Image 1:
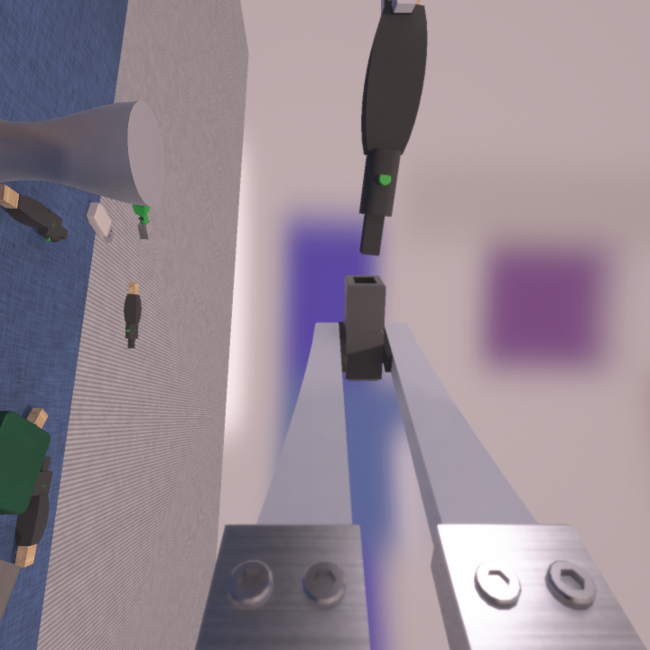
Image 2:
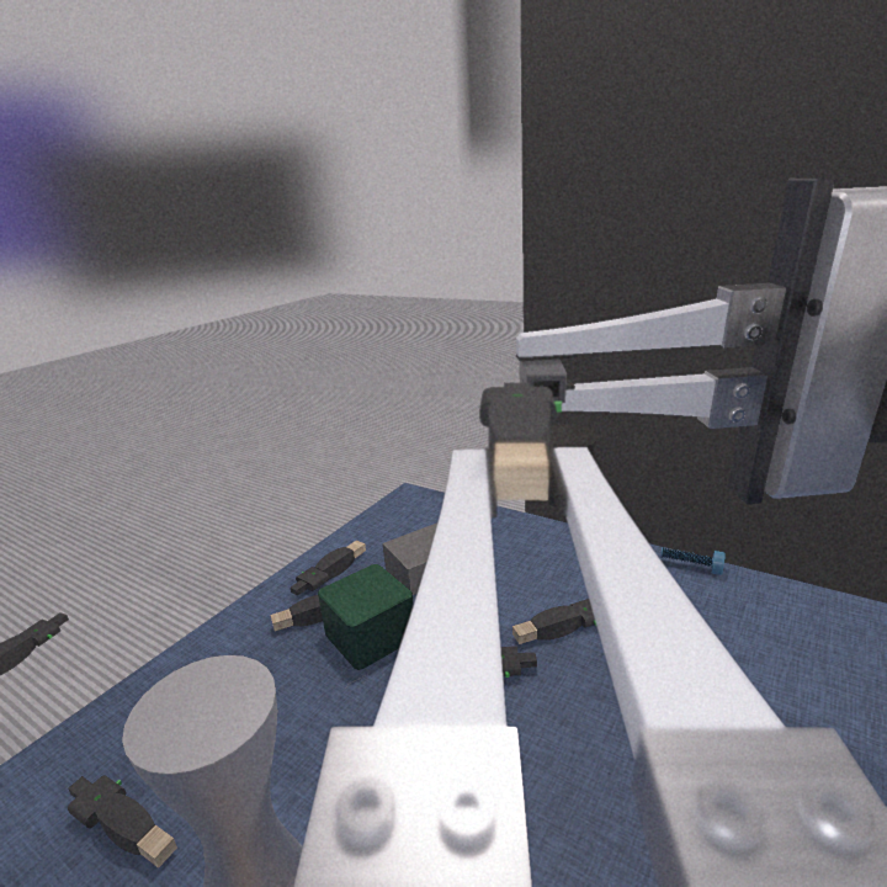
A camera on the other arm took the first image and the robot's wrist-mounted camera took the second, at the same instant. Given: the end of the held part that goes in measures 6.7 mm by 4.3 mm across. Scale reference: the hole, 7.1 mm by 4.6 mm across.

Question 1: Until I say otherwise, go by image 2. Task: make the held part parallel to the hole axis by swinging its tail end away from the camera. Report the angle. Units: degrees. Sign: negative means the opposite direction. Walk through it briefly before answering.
Tip at (516, 390)
50 mm back along its center line: (519, 452)
If it were straight, that would be at (536, 478)
The difference has a component of 28.5 px closer to the camera
At about 4.56 px/mm, that's 28.5 / 4.56 = 6.3 mm
Its tail end leans asin(6.3 / 50) = 7° that way, so its tip points farther from the camera
Answer: 7
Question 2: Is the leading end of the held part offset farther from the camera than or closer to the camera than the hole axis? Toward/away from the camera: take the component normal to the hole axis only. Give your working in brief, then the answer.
Image 2: tip at (516, 390), hole at (546, 389)
Image 1: tip at (369, 253), hole at (364, 279)
Let g be the gap along the axis, d the offset away from image 2's camera, and s the offset to the right in image 2
s ≈ -7.9 mm
In image 2 it looks -2.7 mm out along the axis: 0.37 g + 0.93 d + 0.06 s = -2.7
In image 1 it looks 6.5 mm out along the axis: 0.98 g - 0.08 d - 0.2 s = 6.5
Solving: g = 4.7 mm, d = -4.3 mm
Answer: closer
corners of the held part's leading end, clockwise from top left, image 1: (359, 251), (375, 253), (379, 256), (361, 254)
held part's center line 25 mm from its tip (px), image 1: (383, 148)
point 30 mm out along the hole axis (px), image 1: (368, 141)
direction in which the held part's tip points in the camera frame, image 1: [-0.11, 0.96, 0.25]
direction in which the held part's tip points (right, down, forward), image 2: [0.10, -0.33, 0.94]
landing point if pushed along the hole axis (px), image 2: (514, 384)
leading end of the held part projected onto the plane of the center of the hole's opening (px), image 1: (368, 272)
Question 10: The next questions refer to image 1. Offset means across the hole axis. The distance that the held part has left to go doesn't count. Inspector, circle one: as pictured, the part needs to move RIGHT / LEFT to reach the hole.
Left
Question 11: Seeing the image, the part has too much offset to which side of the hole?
The right
